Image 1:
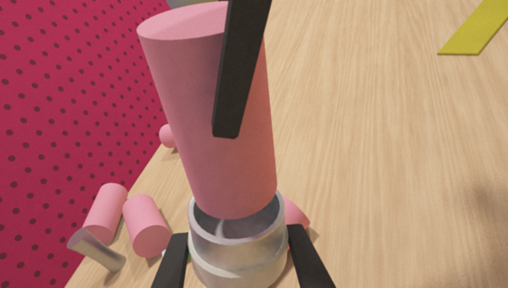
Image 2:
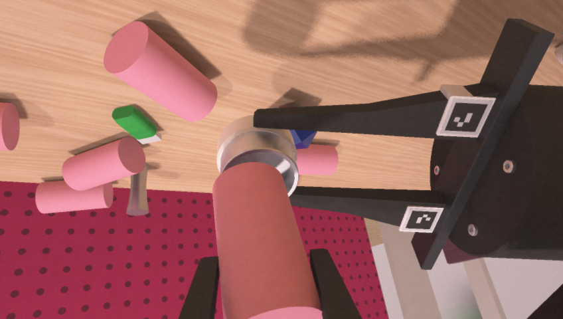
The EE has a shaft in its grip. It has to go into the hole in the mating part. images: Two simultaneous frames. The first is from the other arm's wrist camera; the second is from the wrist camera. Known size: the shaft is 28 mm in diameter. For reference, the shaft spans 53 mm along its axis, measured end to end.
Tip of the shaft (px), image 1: [235, 185]
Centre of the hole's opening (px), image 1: [236, 204]
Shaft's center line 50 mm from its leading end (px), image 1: [203, 33]
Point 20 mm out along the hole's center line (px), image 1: [233, 153]
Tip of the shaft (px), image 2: [248, 188]
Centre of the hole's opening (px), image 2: [260, 180]
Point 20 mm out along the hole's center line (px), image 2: [264, 217]
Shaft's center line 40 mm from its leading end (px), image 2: [267, 284]
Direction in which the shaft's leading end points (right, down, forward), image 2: [-0.21, -0.67, 0.71]
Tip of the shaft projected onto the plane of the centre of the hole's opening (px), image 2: [248, 181]
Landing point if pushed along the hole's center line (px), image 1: [236, 194]
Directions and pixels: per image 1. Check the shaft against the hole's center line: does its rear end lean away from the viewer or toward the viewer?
Toward
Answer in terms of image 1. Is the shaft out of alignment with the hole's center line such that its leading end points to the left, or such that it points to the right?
Right
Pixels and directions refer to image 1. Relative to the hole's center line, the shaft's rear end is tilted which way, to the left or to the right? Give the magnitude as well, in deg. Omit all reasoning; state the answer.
Left, 6 degrees
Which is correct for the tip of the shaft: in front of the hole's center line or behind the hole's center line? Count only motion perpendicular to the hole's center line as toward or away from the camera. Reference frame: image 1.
Behind
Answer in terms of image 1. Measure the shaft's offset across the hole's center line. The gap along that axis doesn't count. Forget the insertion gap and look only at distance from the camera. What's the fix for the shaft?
Move it toward the camera.
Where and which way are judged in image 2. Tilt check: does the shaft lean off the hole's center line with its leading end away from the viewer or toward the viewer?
Toward
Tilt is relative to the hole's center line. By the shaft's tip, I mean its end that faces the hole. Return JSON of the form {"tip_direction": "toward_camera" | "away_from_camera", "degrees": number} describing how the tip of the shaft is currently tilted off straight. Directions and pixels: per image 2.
{"tip_direction": "toward_camera", "degrees": 7}
